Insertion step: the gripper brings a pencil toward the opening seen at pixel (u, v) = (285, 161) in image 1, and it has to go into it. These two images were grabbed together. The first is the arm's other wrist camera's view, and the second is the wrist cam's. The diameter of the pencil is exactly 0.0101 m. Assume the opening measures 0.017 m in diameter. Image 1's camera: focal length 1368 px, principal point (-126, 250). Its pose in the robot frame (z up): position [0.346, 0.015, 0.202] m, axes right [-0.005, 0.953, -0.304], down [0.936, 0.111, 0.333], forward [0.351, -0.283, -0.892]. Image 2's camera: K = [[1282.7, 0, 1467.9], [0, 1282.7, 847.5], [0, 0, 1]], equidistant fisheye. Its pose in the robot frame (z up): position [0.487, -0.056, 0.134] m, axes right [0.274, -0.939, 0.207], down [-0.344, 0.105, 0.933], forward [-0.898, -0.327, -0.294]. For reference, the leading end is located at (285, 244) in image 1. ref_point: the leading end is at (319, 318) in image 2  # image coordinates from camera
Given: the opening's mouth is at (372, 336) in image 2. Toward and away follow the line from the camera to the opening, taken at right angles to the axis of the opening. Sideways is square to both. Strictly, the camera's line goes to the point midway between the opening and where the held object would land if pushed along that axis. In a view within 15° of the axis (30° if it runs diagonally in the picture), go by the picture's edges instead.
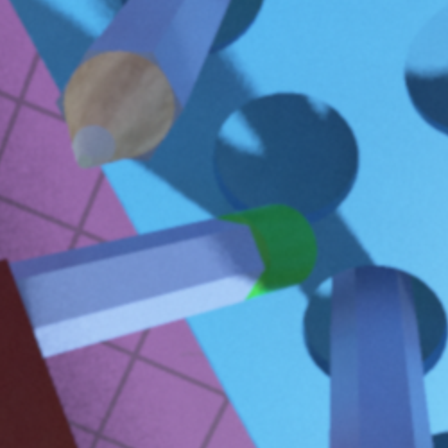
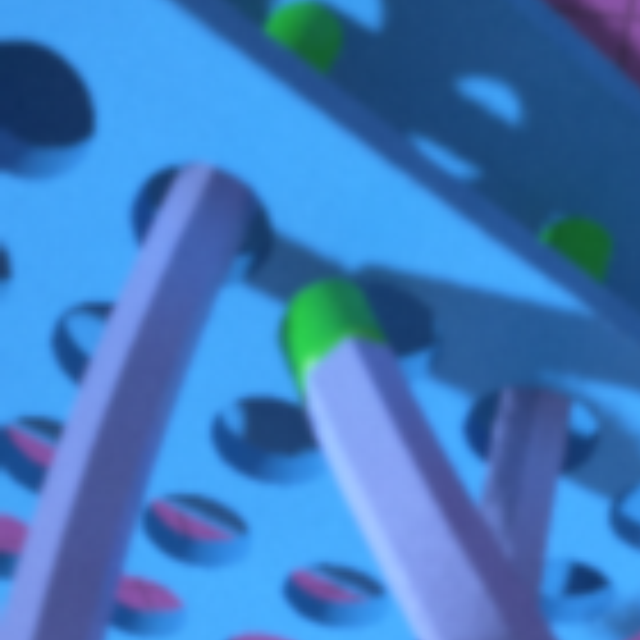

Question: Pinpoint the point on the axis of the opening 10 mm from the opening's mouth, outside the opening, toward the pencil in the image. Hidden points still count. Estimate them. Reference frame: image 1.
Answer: (281, 185)
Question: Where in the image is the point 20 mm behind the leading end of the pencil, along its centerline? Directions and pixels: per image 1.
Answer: (174, 272)
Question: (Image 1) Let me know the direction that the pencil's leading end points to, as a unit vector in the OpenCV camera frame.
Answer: [0.79, -0.16, 0.59]
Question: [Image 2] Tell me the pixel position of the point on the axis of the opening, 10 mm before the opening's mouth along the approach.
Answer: (348, 411)
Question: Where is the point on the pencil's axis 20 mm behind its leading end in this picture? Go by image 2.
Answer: (376, 438)
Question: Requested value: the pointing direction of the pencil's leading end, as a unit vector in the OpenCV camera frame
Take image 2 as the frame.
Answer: [-0.69, -0.73, 0.00]
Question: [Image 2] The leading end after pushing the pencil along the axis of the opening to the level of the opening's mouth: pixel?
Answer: (332, 281)
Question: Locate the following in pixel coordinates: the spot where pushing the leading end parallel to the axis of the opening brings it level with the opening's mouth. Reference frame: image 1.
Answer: (286, 231)
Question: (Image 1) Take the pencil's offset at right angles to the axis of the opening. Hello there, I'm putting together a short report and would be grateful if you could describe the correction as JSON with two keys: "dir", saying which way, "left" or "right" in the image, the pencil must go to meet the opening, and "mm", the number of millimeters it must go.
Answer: {"dir": "left", "mm": 1.2}
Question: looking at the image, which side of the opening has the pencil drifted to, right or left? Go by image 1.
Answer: right
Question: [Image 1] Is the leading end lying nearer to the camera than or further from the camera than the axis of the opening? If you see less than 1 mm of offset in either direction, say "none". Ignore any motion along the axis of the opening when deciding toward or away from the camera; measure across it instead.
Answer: Further
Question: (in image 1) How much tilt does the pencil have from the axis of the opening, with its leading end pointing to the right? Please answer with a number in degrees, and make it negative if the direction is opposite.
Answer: 35
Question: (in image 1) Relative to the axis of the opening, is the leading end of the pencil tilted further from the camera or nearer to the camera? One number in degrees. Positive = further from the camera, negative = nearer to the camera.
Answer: 4
